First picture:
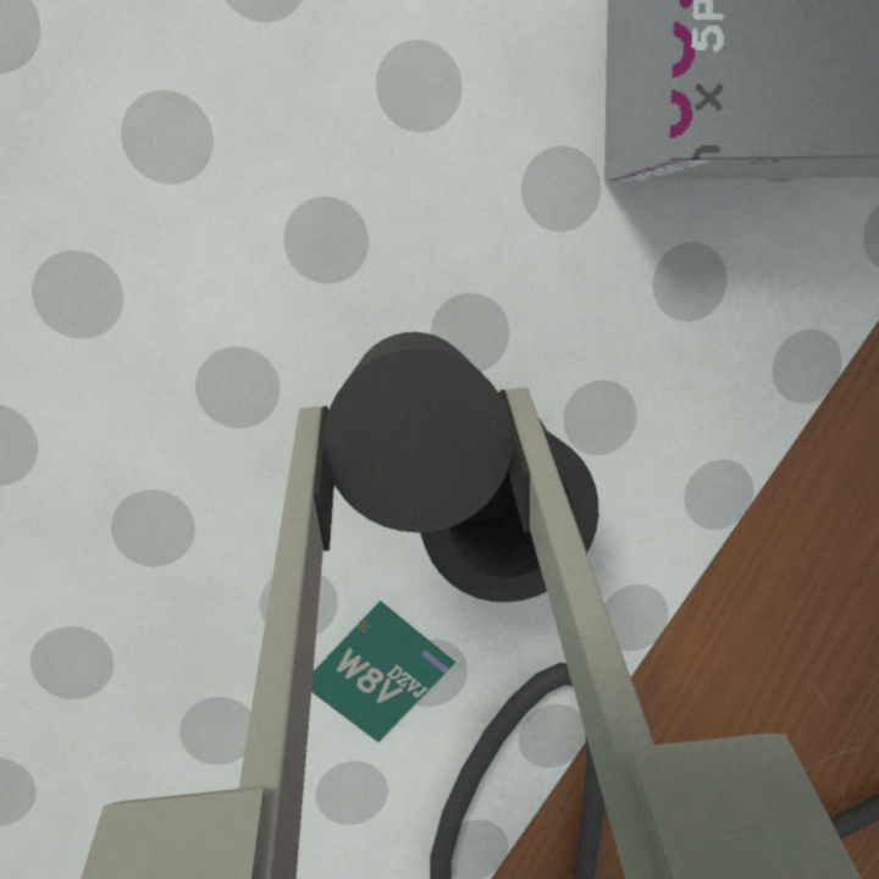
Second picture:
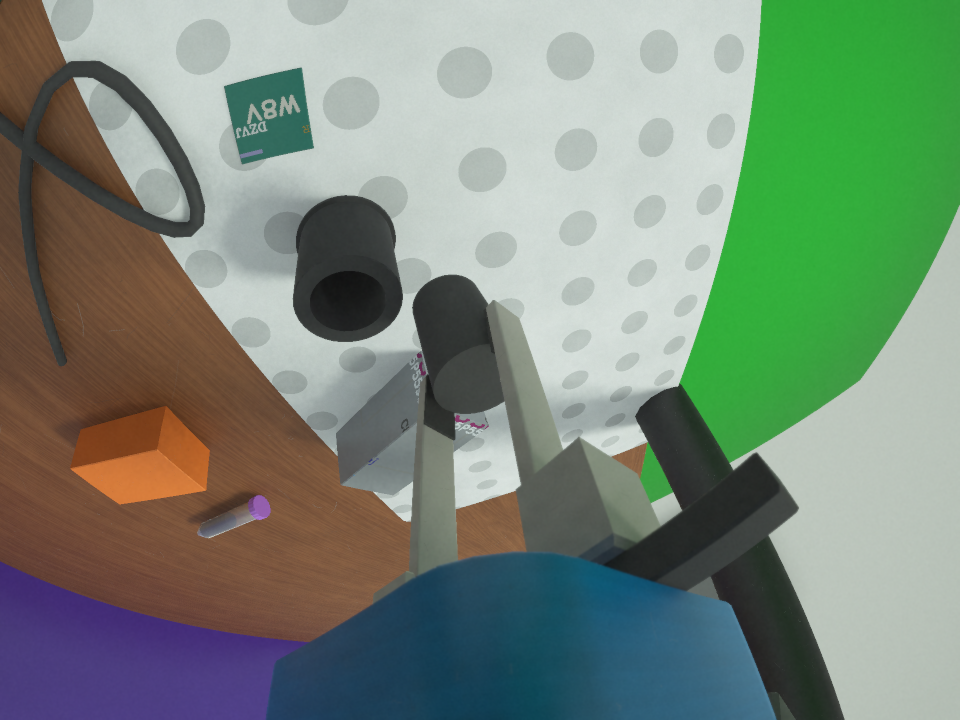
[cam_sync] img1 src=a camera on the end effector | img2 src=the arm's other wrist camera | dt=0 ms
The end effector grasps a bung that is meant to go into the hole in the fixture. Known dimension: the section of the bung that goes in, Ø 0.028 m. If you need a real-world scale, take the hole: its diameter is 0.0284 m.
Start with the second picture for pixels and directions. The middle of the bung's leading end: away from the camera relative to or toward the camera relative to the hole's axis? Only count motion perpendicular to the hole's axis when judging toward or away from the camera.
Away

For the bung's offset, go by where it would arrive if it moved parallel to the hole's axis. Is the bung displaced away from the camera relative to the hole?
Yes

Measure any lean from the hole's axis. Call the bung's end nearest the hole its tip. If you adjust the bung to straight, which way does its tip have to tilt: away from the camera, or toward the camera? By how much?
Toward the camera, 5 degrees

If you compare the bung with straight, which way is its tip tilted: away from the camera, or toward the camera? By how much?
Away from the camera, 5 degrees

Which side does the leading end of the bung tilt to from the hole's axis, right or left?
Left

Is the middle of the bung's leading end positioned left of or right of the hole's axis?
Right

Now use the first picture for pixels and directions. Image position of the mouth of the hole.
(511, 517)

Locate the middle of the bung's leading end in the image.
(413, 395)

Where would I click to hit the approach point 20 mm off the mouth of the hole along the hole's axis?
(534, 548)

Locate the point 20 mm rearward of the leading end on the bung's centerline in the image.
(415, 415)

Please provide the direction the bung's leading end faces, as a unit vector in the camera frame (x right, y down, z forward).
[-0.05, -0.24, 0.97]

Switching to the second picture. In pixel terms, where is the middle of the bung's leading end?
(446, 304)

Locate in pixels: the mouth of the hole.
(348, 302)

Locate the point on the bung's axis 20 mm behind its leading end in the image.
(461, 338)

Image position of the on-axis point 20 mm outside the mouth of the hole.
(350, 340)

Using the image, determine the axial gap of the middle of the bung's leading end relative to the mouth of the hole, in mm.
4 mm

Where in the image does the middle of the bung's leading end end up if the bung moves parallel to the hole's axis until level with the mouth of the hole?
(444, 297)

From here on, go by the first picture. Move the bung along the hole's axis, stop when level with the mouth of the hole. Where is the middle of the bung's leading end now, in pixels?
(411, 392)
